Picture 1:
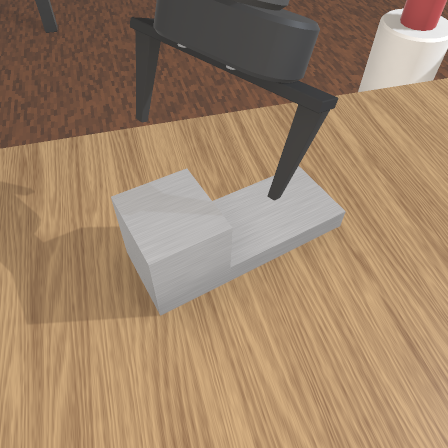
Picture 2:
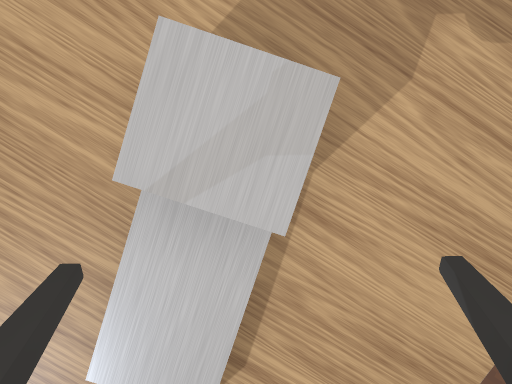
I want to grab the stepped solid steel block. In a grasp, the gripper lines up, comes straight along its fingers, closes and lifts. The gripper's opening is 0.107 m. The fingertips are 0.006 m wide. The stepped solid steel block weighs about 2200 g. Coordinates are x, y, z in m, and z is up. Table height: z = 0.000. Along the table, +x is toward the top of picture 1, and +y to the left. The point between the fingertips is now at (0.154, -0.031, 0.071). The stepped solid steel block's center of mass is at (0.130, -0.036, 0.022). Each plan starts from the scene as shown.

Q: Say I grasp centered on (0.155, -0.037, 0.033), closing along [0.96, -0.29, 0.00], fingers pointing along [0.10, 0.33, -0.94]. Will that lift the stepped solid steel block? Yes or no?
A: No

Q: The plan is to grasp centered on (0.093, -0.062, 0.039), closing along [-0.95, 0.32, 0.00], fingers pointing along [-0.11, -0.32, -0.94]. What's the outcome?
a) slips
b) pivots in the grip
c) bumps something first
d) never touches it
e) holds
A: d
